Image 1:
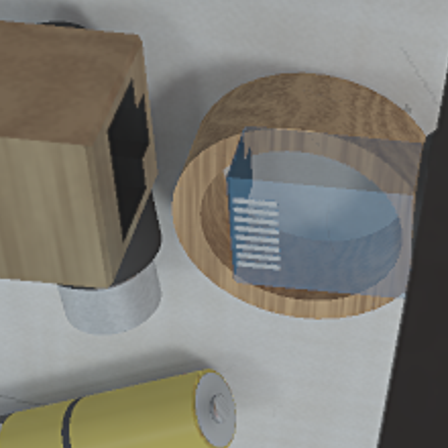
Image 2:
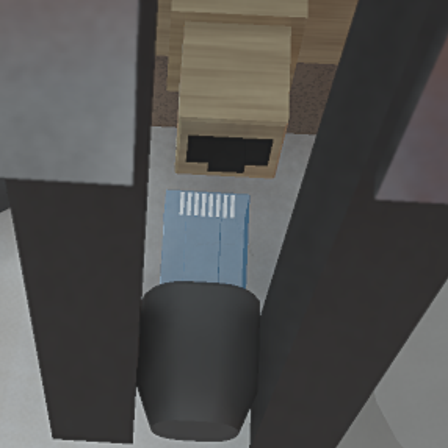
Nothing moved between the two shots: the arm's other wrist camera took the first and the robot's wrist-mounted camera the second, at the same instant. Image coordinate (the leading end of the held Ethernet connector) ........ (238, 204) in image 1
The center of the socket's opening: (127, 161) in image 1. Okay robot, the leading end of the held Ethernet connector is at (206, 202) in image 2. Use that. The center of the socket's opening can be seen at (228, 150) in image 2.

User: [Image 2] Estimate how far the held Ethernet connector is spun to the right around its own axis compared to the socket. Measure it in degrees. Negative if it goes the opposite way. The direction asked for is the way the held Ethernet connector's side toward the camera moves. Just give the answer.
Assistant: 0
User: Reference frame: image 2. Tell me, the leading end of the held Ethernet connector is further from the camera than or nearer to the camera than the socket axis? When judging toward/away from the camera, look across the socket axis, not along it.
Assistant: Nearer
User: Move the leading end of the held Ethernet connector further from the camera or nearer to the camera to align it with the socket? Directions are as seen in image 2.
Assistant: Further
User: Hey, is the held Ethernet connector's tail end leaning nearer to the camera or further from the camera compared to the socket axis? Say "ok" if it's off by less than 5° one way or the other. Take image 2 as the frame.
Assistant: ok
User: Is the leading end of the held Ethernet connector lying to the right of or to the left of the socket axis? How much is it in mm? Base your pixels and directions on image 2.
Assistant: Left, 2.9 mm
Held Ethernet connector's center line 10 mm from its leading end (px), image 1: (359, 216)
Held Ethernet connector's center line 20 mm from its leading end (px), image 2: (199, 333)
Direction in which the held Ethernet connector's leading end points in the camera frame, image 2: [0.07, -0.96, 0.27]
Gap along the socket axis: 9.0 mm
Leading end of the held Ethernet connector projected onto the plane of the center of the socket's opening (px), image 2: (208, 147)
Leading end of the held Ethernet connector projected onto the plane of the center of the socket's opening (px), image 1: (128, 194)
